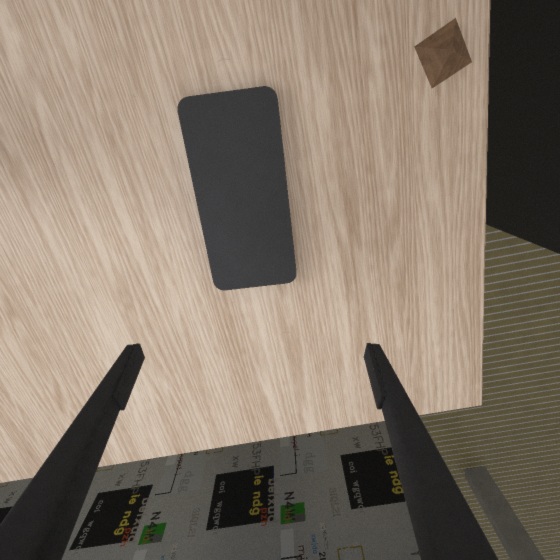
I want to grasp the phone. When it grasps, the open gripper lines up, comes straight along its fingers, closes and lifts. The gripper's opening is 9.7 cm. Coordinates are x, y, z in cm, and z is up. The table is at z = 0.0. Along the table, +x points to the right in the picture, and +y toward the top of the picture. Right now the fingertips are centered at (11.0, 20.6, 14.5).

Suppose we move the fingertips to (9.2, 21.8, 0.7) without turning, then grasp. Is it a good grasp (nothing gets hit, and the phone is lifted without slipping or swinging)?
Yes

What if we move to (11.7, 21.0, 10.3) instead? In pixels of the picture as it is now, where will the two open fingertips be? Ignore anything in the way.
(183, 301) and (359, 300)

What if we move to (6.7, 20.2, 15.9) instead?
(24, 379) and (266, 378)
